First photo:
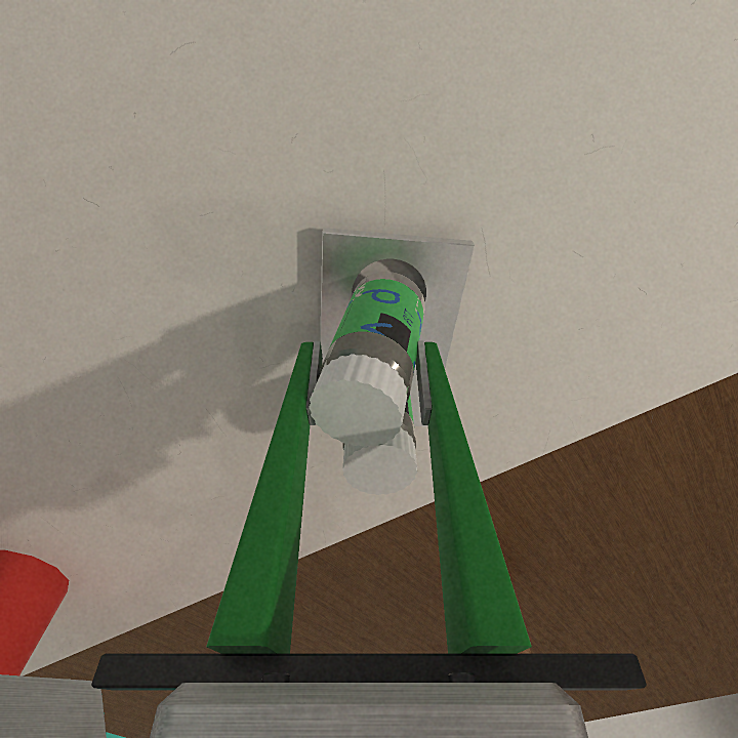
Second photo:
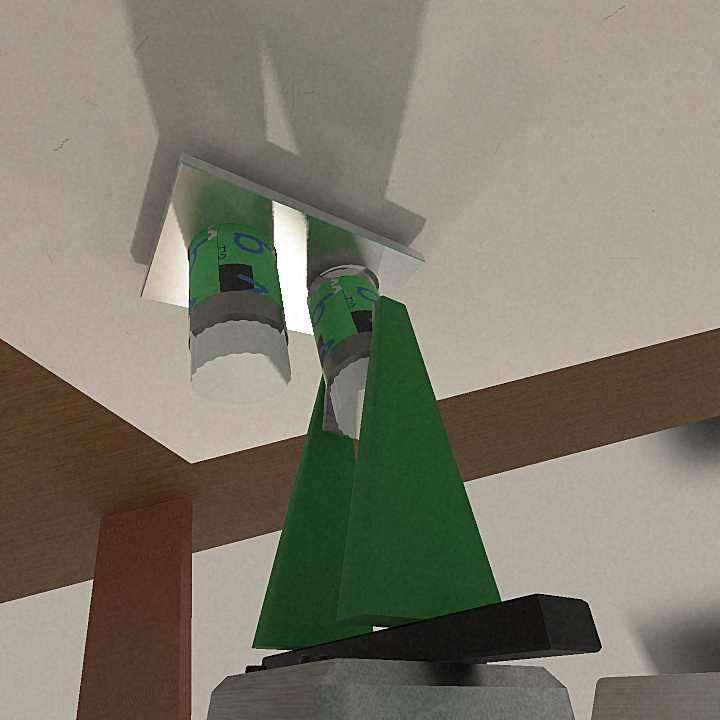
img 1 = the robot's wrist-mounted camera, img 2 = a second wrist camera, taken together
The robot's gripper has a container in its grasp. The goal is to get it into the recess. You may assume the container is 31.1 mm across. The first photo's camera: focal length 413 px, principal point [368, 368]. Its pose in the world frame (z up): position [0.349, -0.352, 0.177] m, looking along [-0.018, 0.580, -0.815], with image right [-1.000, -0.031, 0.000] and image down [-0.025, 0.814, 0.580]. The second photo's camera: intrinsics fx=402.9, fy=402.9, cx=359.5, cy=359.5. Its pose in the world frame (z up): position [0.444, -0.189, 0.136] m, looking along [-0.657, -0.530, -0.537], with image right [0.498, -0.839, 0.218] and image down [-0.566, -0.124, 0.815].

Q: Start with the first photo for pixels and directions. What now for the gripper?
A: Swing the container's back end 12° to the right and 4° nearer to the camera, pivoting on its leading end. Shift the container 2.0 mm nearer to the camera. Then push it straight in.
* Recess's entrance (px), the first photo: [389, 295]
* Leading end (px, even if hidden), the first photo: [389, 302]
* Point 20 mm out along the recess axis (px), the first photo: [391, 317]
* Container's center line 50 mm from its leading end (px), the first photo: [365, 379]
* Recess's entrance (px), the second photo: [343, 292]
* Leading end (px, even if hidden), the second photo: [341, 296]
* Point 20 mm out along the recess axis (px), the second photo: [353, 326]
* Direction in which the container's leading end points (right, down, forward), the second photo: [-0.23, -0.68, 0.70]
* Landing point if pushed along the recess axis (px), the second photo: [340, 291]
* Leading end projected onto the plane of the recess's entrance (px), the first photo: [388, 299]
